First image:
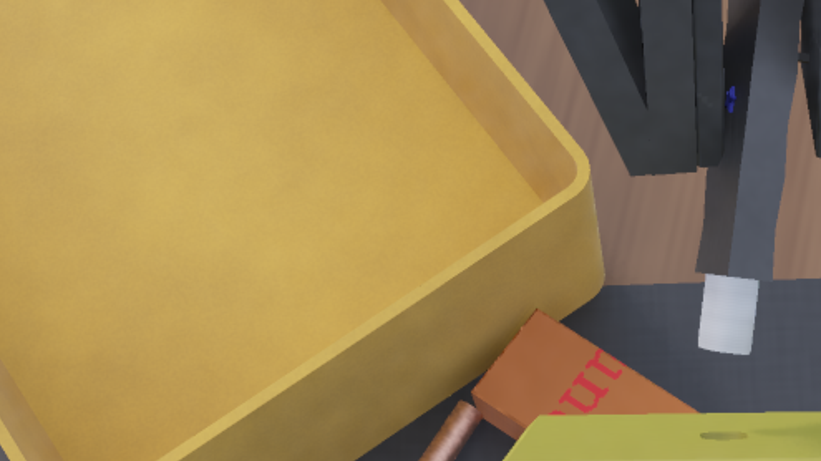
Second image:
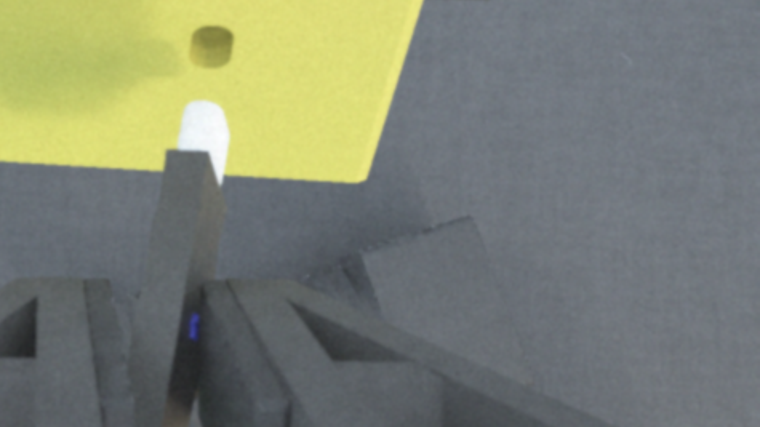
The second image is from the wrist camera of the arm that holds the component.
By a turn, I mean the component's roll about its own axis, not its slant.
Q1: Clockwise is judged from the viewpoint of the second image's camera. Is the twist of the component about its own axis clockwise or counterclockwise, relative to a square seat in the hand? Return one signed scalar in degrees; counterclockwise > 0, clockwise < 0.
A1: 15
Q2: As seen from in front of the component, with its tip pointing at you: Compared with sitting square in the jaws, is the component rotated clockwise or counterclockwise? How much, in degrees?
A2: 15° clockwise
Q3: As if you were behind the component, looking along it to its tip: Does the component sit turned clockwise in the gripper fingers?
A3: no
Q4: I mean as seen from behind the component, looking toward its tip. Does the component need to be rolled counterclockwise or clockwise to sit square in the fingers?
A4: clockwise
